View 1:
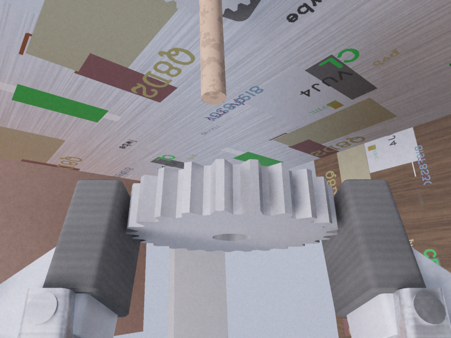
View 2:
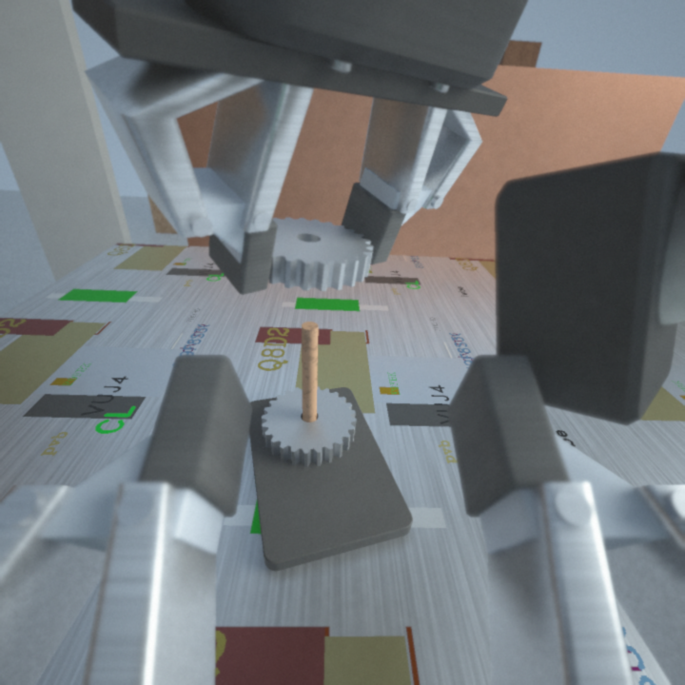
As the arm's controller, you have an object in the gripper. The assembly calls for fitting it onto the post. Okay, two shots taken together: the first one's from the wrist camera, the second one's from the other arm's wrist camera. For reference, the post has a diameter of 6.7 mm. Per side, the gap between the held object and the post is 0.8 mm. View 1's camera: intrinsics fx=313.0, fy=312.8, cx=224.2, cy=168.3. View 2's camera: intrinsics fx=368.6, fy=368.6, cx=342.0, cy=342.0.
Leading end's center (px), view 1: (231, 199)
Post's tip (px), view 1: (213, 98)
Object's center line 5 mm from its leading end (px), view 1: (231, 220)
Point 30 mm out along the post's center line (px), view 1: (217, 209)
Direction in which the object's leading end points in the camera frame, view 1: [0.00, -0.92, 0.39]
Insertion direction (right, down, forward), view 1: [-0.04, -0.95, 0.32]
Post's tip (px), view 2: (309, 325)
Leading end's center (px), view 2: (306, 262)
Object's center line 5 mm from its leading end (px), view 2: (307, 248)
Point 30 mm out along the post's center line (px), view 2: (310, 253)
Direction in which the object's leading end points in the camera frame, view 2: [-0.13, 0.82, 0.56]
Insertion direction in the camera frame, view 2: [-0.05, 0.84, 0.54]
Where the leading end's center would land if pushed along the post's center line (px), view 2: (306, 330)
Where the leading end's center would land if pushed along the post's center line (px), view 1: (226, 93)

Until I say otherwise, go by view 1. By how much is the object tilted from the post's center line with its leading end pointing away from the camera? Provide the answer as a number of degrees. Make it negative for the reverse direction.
+4

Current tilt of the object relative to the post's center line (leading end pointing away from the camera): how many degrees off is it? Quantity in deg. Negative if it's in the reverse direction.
+4

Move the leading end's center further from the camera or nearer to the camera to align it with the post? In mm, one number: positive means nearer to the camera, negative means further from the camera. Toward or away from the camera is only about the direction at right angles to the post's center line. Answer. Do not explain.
-2.2

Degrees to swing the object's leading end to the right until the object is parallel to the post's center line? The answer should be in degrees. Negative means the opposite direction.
-2

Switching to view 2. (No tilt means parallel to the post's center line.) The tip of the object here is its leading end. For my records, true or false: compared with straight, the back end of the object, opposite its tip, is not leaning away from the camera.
True

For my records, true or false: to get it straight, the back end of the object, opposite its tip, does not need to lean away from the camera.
False
